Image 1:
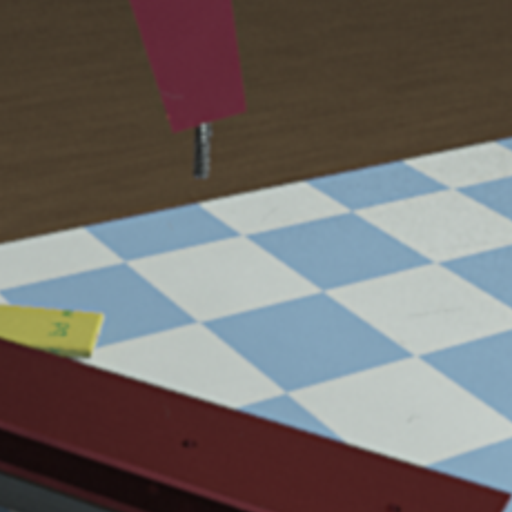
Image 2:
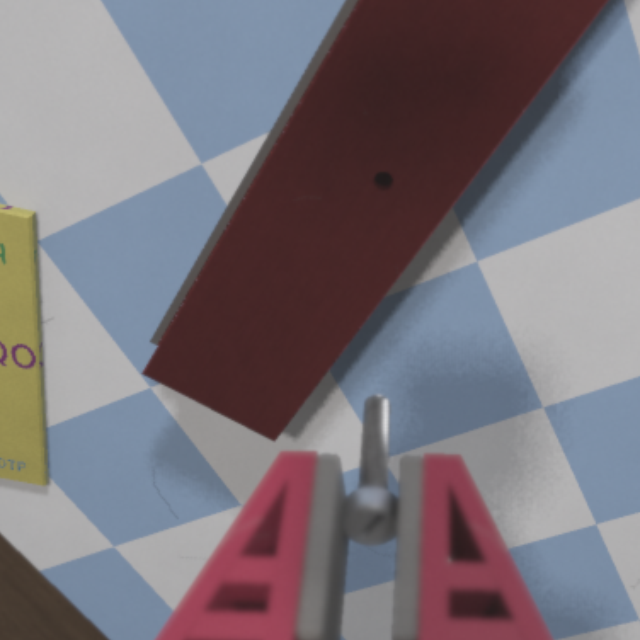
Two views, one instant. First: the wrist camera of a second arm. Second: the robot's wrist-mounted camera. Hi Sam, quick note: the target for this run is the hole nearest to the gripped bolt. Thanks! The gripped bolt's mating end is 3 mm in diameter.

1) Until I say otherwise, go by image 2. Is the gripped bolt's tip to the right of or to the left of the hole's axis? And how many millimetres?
Right, 3.4 mm

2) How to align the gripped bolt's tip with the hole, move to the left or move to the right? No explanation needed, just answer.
Left

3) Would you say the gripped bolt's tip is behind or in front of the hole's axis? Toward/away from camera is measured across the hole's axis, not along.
Behind

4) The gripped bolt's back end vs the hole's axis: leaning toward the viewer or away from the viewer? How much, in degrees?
Away, 1°

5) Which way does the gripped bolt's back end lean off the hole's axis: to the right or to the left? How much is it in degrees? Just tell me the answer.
Right, 2°

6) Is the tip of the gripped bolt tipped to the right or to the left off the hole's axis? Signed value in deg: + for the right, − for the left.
-2
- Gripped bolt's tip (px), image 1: [200, 175]
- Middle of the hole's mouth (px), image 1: [189, 443]
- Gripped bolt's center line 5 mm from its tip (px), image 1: [201, 150]
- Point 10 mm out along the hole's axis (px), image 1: [191, 404]
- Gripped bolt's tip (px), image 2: [377, 403]
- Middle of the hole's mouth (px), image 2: [383, 180]
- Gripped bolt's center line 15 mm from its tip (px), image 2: [372, 499]
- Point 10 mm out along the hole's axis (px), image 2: [379, 203]
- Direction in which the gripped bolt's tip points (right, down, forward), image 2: [0.01, -0.59, 0.81]
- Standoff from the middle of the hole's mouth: 62.8 mm
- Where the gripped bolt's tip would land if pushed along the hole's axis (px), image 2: [401, 188]
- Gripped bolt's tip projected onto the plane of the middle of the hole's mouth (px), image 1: [184, 452]

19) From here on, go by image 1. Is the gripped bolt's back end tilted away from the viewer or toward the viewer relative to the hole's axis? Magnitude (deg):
Toward, 2°
